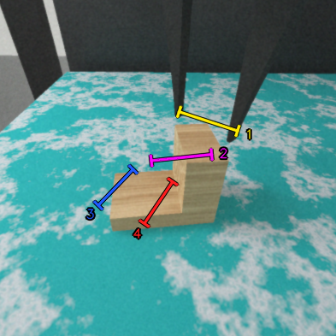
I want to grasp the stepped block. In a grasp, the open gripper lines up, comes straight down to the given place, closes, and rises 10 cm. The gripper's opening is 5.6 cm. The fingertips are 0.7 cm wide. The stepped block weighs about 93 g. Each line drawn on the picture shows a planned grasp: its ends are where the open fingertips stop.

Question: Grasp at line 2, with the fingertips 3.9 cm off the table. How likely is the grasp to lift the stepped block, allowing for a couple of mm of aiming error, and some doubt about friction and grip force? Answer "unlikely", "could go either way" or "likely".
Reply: likely
